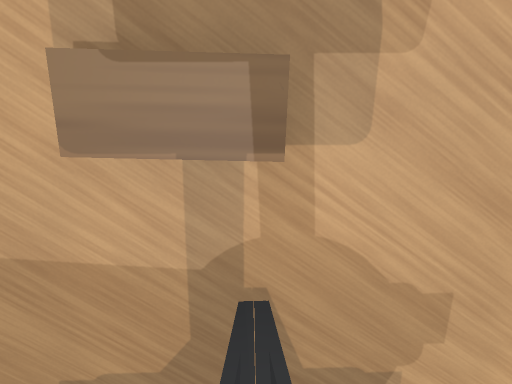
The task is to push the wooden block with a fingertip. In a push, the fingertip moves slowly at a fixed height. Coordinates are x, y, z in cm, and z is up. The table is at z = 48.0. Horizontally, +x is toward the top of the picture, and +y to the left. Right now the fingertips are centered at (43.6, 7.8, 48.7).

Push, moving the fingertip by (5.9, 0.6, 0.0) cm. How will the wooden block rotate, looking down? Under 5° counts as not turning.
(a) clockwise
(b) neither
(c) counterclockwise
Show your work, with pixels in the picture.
The push goes from (253, 312) to (227, 93).
In the picture, it goes mostly up.
The center of mass is at (176, 104).
The push's line passes right of the center of mass.
Pushing up, right of the center of mass, turns it counterclockwise.
Answer: c
